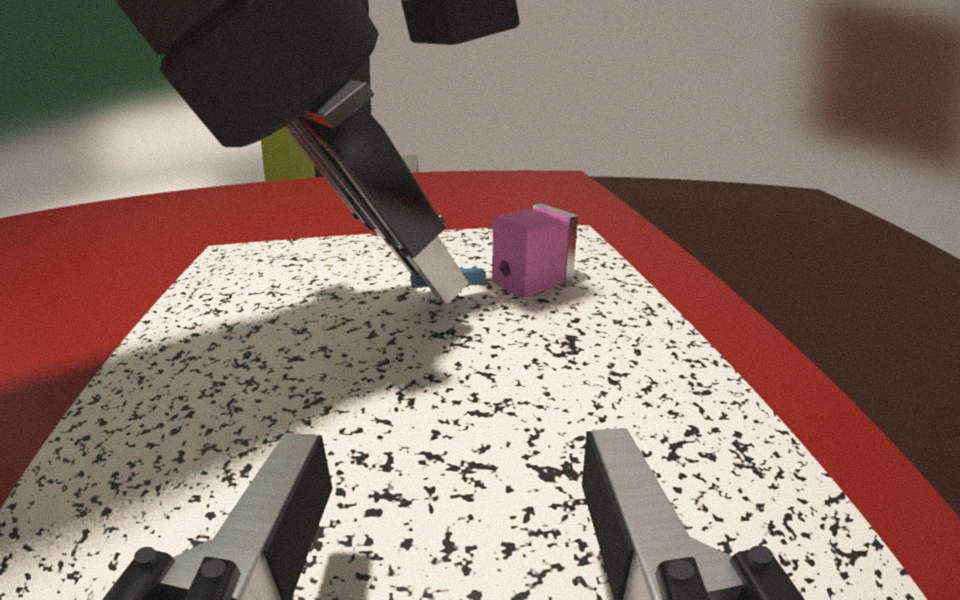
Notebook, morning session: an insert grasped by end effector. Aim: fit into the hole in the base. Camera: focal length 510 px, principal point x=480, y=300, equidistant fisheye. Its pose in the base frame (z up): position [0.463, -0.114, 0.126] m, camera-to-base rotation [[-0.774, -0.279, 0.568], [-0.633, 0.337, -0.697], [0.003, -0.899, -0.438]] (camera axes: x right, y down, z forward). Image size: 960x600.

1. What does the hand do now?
Tilt the insert's tail end 13° down in the image and 6° closer to the camera, pivoting on its tip. Roll it 4° counterclockwise, as seen from its tail end. Move the insert 1.0 mm up in the image and 0.6 mm closer to the camera. Then push it straight in.

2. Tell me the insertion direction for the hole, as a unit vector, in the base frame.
[-0.25, -0.97, 0.00]

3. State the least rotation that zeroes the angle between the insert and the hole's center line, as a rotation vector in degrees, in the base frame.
[-8, 2, 11]
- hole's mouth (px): x=504, y=268
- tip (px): x=482, y=276
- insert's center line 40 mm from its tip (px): x=415, y=279
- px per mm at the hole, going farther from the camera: 1.0
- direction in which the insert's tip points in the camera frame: [0.90, -0.05, 0.44]

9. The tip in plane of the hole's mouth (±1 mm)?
no
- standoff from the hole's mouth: 15.9 mm
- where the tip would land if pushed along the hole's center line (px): x=504, y=270
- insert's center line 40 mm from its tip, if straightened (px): x=421, y=294
